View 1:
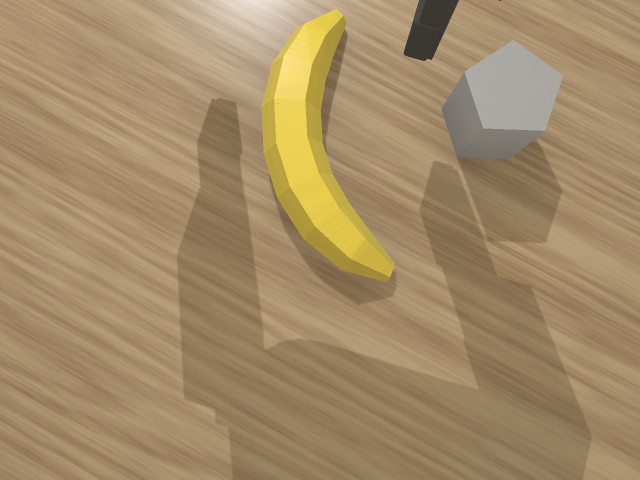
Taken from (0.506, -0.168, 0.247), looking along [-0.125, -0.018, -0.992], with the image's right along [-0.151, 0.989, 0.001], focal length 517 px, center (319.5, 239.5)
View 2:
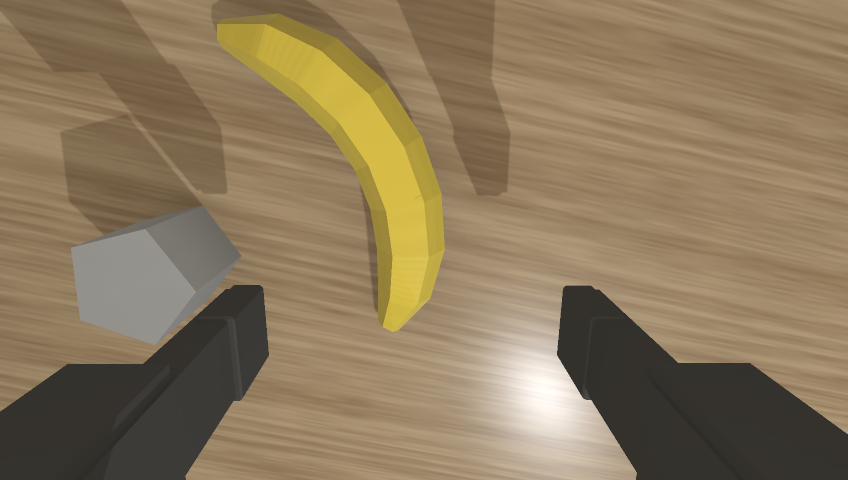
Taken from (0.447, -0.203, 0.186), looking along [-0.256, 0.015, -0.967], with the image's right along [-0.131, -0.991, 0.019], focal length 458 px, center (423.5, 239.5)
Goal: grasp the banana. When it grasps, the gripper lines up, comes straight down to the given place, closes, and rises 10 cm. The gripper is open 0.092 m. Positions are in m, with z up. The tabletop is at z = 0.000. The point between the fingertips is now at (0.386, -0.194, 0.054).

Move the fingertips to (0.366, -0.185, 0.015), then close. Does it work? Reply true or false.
false

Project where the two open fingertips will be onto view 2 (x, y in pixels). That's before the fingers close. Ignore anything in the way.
(285, 329) and (510, 329)

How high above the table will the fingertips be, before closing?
0.015 m

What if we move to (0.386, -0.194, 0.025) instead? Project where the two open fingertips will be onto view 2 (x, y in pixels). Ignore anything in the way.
(290, 288) and (536, 289)

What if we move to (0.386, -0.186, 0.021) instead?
(272, 288) and (512, 288)

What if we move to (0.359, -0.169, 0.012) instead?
(252, 345) and (473, 345)

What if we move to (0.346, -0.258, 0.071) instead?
(490, 442) and (795, 440)

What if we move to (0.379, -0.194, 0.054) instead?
(271, 342) and (560, 342)

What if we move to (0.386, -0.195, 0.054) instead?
(269, 321) and (561, 321)

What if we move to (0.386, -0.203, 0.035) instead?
(307, 295) and (566, 295)
